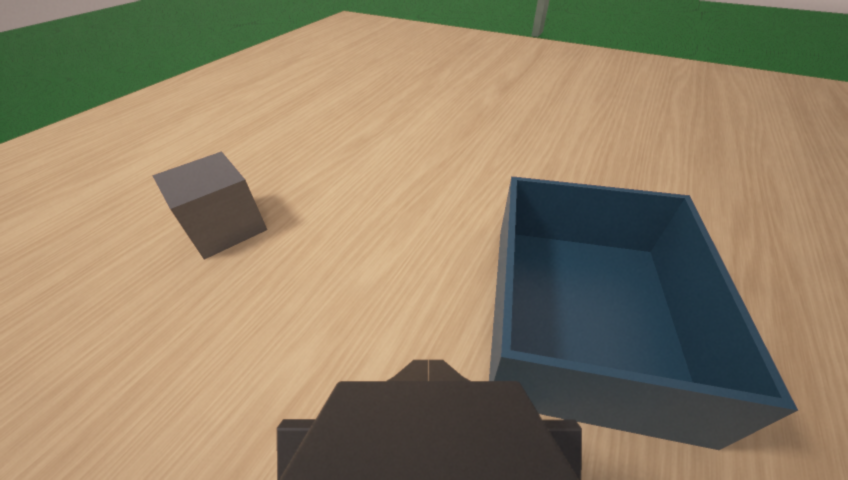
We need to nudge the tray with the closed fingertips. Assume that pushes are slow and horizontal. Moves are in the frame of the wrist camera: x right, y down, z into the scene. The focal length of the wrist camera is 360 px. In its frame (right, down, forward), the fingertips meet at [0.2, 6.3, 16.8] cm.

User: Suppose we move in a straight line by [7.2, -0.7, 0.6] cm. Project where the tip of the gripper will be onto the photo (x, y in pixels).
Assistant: [577, 356]

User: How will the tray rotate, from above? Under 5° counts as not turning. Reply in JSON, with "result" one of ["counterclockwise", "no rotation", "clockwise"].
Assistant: {"result": "counterclockwise"}

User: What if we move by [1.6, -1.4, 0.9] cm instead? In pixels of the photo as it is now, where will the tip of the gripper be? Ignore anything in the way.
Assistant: [460, 339]

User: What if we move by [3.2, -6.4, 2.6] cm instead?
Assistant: [486, 238]

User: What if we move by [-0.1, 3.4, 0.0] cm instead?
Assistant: [426, 446]
